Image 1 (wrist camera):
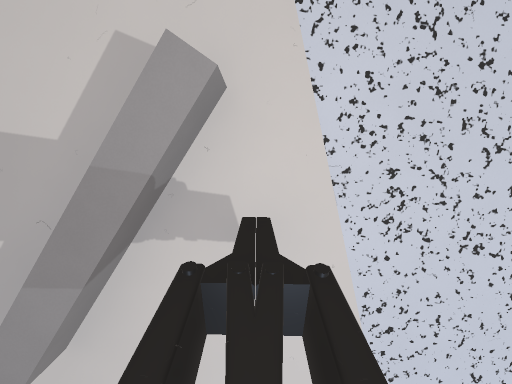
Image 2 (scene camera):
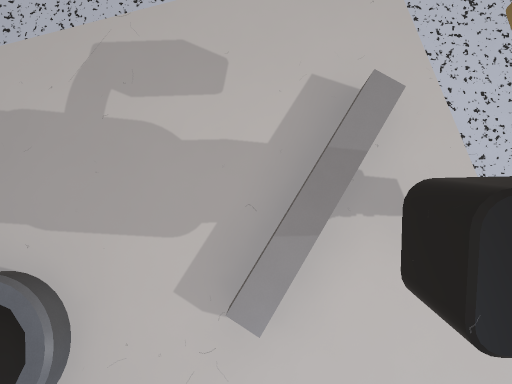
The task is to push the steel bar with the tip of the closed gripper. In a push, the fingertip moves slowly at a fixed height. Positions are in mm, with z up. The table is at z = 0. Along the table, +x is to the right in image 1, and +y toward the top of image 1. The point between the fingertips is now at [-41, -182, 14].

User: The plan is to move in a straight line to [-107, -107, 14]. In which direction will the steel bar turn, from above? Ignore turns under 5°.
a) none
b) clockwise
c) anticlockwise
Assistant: c
